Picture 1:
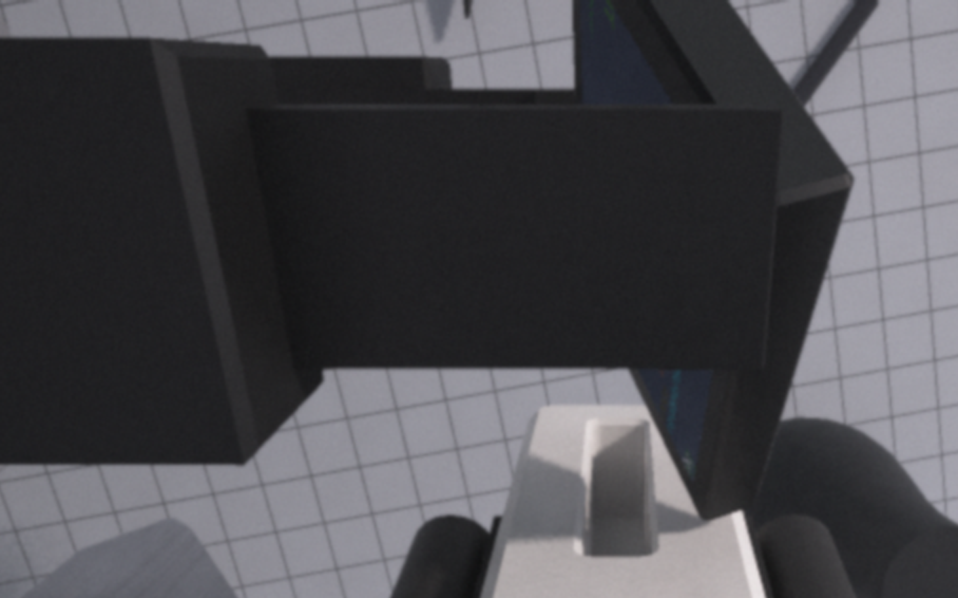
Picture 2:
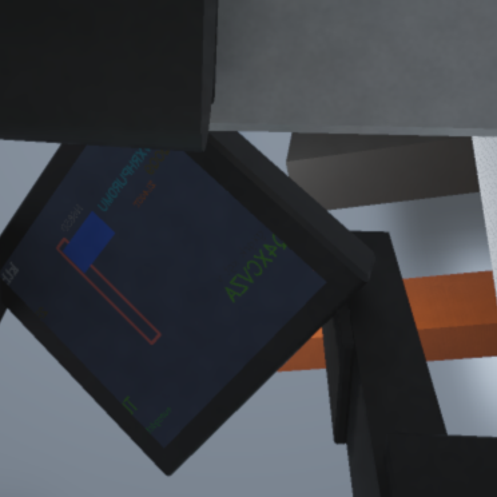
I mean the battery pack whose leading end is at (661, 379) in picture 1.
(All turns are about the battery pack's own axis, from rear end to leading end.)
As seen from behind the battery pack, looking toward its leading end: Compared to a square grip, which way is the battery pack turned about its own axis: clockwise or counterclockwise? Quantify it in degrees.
counterclockwise, 21.9 degrees
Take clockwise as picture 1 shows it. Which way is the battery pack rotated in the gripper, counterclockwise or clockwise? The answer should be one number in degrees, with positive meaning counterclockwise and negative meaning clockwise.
21.9
